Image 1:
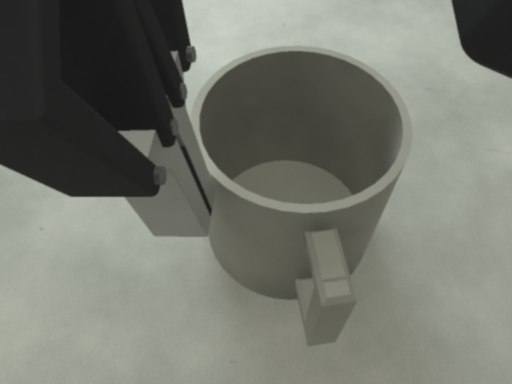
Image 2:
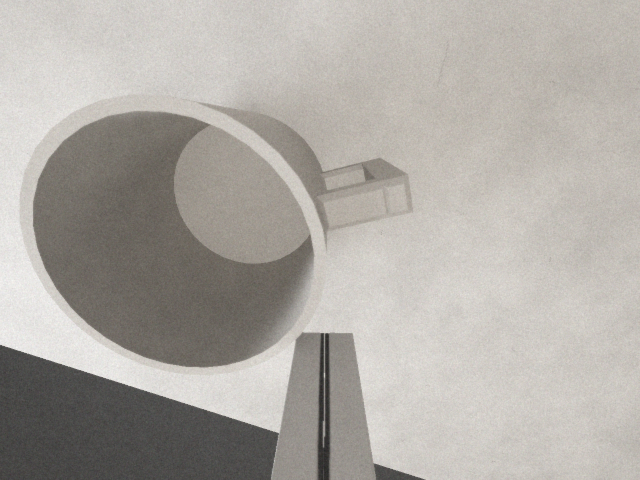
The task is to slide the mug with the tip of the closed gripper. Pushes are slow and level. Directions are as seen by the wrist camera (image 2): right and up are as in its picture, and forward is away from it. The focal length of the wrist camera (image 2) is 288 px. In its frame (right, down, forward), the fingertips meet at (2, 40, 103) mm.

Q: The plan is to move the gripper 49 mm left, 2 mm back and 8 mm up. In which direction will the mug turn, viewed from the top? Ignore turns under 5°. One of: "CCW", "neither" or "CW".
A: CW

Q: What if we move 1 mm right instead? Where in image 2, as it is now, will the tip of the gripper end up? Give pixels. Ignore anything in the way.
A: (328, 351)

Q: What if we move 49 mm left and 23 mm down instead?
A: (187, 416)
